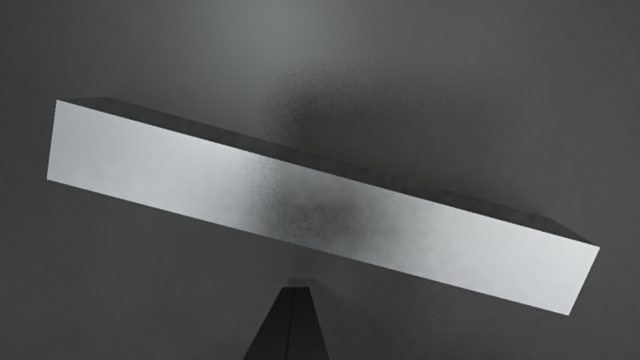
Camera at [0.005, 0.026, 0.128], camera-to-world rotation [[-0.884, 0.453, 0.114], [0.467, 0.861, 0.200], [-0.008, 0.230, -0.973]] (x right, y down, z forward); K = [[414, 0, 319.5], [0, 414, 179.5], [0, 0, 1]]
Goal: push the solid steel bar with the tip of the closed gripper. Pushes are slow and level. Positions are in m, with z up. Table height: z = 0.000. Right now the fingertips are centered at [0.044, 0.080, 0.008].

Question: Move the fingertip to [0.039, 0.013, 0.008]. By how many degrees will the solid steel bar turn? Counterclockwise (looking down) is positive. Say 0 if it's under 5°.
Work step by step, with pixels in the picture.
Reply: The push goes from [296, 294] to [198, 97].
In the picture, it goes mostly up.
The center of mass is at [326, 201].
The push's line passes left of the center of mass.
Pushing up, left of the center of mass, turns it clockwise.
Answer: -22

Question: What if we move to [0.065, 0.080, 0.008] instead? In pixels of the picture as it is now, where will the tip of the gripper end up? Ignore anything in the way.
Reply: [239, 321]
